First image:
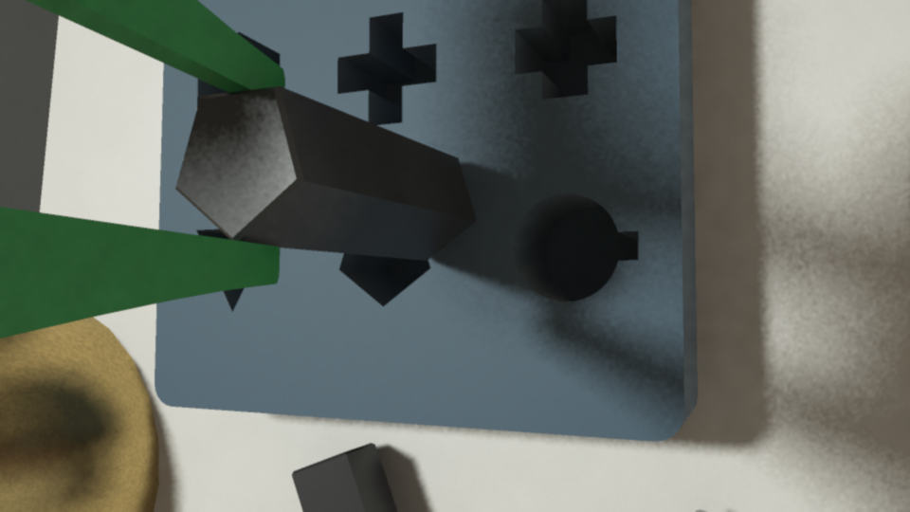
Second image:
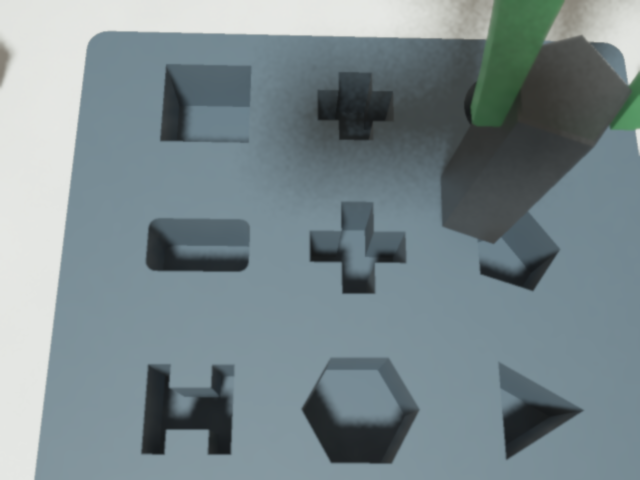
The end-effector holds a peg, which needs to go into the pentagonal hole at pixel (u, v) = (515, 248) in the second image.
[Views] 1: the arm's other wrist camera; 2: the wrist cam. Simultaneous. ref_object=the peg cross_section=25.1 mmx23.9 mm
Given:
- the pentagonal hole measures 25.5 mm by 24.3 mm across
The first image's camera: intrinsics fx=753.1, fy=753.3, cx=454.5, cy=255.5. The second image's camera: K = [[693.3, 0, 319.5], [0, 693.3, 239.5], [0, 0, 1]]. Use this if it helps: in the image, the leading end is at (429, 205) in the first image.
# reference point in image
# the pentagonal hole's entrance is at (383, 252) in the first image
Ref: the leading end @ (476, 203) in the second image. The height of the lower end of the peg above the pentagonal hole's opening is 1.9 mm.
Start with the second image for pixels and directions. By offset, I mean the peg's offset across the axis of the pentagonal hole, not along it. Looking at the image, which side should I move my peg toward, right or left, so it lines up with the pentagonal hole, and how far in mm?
Right, 10.8 mm

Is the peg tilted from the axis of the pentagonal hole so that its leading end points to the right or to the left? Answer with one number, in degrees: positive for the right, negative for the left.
-1

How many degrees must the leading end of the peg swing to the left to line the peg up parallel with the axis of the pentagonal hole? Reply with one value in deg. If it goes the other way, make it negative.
-1

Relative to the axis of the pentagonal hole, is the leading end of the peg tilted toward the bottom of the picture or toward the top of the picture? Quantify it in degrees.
1° up

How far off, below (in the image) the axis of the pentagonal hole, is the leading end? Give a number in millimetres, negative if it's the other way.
-13.2

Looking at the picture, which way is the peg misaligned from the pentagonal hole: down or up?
Up
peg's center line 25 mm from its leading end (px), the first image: (376, 192)
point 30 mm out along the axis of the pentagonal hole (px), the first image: (315, 243)
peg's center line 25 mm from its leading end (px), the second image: (502, 170)
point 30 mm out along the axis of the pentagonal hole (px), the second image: (551, 213)
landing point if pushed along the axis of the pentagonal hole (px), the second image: (475, 205)
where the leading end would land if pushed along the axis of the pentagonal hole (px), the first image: (432, 206)
